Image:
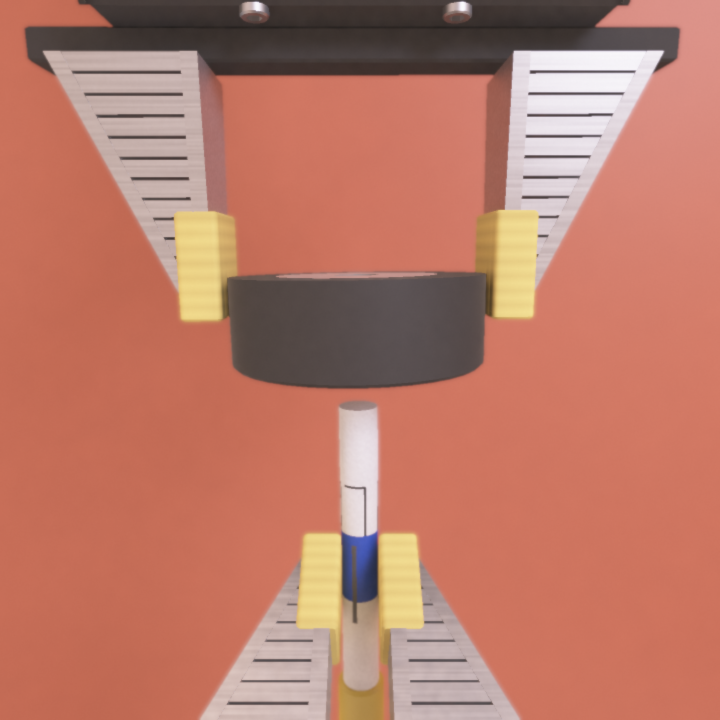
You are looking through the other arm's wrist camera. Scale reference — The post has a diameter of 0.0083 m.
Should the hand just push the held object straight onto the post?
Yes. It's lined up and straight, so slide it straight on.
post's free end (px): (358, 405)
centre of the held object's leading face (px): (358, 361)
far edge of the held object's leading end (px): (357, 342)
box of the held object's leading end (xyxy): [232, 342, 483, 390]
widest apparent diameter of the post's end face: 39 px
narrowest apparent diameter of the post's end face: 10 px
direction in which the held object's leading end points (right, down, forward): [0.02, 0.98, 0.18]
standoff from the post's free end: 9.5 mm
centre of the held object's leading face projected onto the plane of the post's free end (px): (358, 405)
